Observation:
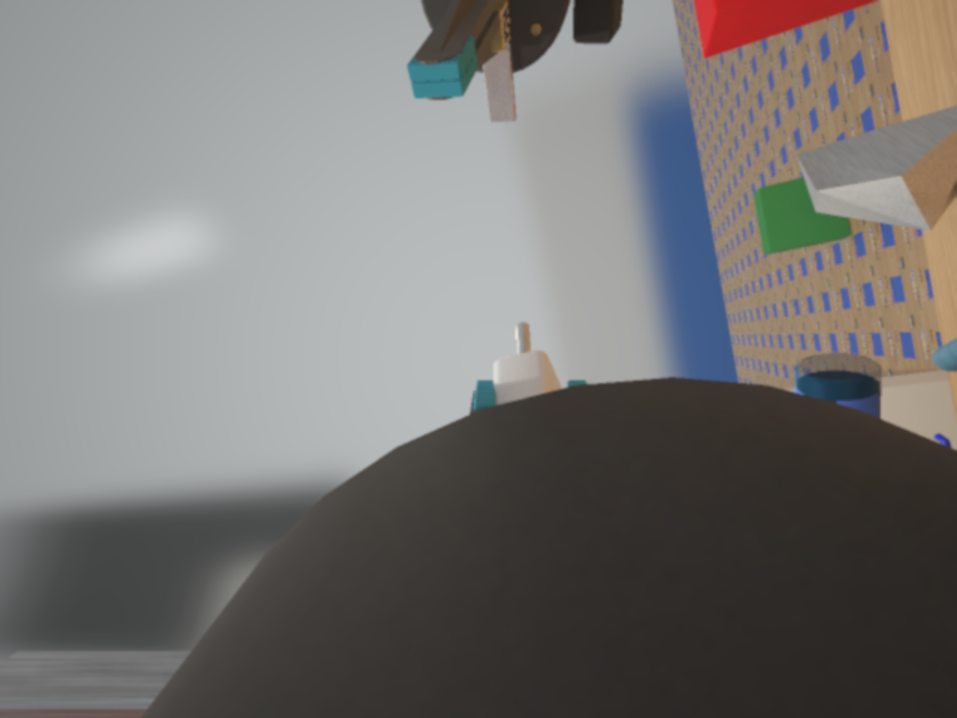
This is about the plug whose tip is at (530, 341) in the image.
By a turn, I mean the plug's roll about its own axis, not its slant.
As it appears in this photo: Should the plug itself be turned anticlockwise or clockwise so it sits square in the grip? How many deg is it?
20.3 deg clockwise
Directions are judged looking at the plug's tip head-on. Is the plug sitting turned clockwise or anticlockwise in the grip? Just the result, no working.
clockwise
